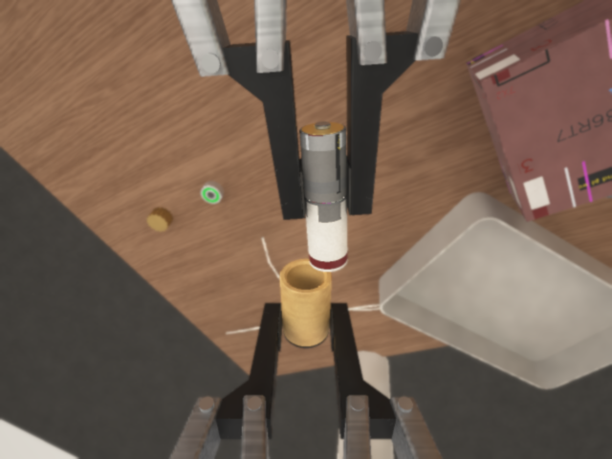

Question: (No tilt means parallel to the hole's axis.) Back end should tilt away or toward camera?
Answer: toward
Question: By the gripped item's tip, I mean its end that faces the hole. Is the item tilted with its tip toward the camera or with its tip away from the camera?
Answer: It's tilted 4° with its tip toward the camera.
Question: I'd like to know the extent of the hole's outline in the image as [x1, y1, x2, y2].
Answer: [286, 262, 324, 288]
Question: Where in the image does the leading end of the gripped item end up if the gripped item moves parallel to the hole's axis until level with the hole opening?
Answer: (327,281)
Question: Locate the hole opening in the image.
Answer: (305,274)
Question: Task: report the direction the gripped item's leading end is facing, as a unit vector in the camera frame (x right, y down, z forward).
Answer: [0.07, 0.85, 0.52]
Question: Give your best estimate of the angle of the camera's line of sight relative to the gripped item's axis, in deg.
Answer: 54 degrees
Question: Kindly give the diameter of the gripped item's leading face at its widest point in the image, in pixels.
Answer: 38 px
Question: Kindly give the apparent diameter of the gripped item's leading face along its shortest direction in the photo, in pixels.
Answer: 22 px
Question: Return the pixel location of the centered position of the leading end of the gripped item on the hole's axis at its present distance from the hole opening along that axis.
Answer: (305,254)
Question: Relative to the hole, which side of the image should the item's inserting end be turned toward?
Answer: Left
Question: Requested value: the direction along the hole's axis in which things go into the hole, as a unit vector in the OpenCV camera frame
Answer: [0.00, 0.82, 0.57]
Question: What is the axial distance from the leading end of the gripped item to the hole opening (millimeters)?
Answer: 10.5 mm
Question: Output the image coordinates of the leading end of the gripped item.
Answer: (328,260)
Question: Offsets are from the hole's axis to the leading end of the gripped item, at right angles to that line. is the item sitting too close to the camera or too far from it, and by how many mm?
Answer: too close to the camera, 3.5 mm
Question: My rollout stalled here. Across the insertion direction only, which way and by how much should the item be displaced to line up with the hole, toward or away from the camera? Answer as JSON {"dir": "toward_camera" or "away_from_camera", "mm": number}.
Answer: {"dir": "away_from_camera", "mm": 3.5}
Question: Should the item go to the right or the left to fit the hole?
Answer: It should go to the left.
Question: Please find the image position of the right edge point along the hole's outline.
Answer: (324,275)
